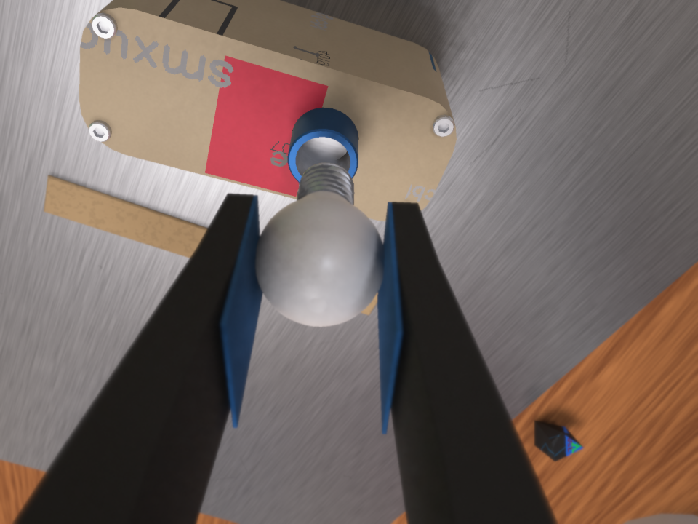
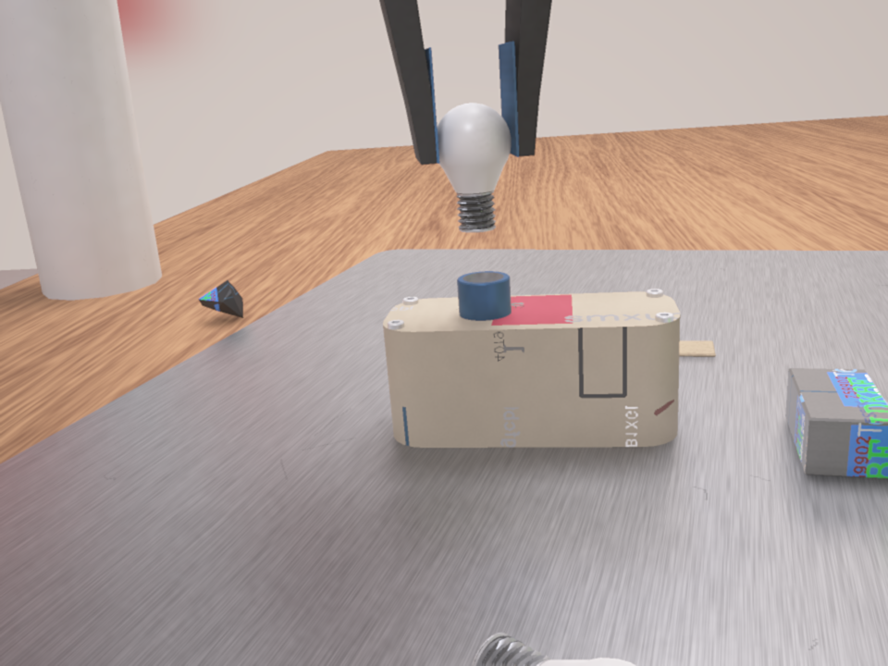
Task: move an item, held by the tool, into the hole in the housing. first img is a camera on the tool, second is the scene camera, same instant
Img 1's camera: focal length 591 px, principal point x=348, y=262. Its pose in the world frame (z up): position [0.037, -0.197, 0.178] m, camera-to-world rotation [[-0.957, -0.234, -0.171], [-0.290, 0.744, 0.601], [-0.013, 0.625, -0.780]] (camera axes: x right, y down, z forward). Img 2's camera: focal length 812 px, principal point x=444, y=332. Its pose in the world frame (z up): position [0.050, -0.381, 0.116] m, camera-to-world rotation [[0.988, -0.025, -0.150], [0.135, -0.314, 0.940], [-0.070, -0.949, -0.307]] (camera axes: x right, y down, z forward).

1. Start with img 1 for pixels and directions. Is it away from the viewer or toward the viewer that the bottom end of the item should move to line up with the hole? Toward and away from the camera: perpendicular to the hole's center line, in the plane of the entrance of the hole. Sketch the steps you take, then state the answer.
Img 1: leading end at x=326, y=185, hole at x=322, y=162
Img 2: leading end at x=477, y=229, hole at x=483, y=277
Let g be the gap along the axis, d the offset away from img 1's camera, and s the offset to the right in img 1
s ≈ 1.3 mm
In img 1 it looks 4.8 mm out along the axis: 0.49 g + 0.87 d - 0.01 s = 4.8
In img 2 it looks 15.0 mm out along the axis: 0.97 g + 0.24 d - 0.02 s = 15.0
Solving: g = 16.4 mm, d = -3.7 mm
Answer: away

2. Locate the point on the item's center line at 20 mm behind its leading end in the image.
x=322, y=241

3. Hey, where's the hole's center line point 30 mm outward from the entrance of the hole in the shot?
x=315, y=235

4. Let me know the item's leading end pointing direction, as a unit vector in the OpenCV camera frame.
[0.01, -0.63, 0.78]

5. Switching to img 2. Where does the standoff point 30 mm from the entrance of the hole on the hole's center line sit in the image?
x=477, y=183

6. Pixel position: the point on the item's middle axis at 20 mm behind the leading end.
x=473, y=164

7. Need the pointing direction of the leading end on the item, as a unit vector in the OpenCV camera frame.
[0.07, 0.95, 0.31]

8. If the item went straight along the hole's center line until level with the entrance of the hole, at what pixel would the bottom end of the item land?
x=480, y=280

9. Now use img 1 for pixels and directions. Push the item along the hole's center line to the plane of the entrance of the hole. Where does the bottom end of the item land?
x=329, y=148
